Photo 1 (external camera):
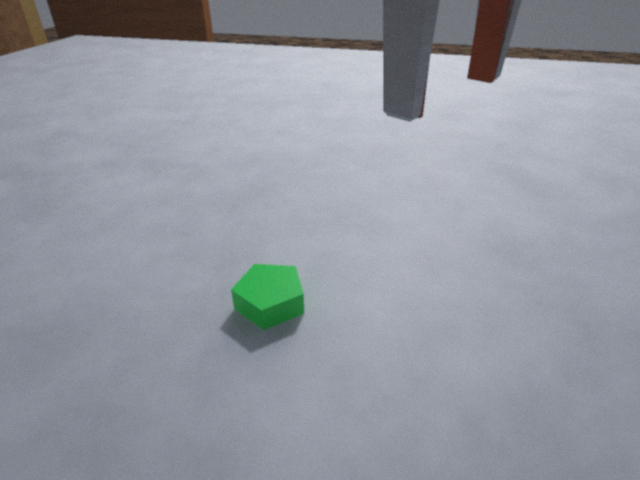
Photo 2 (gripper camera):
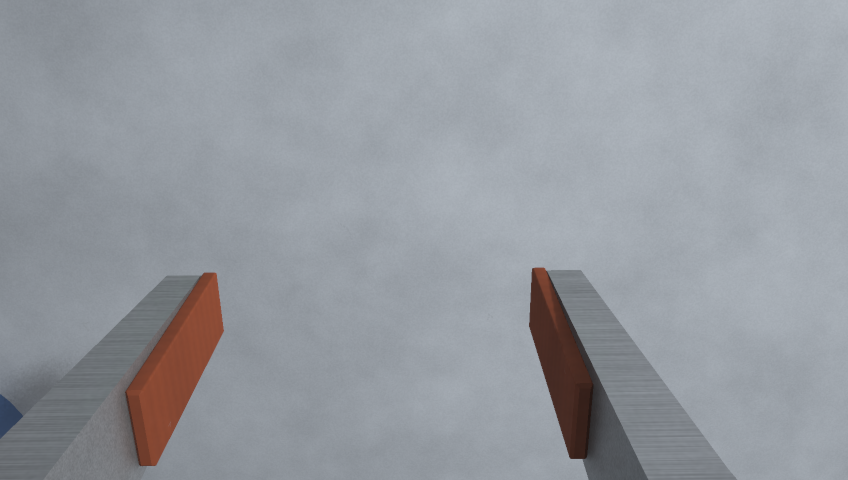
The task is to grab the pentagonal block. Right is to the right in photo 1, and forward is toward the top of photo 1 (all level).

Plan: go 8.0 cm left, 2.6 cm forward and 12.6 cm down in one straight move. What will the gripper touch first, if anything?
Nothing
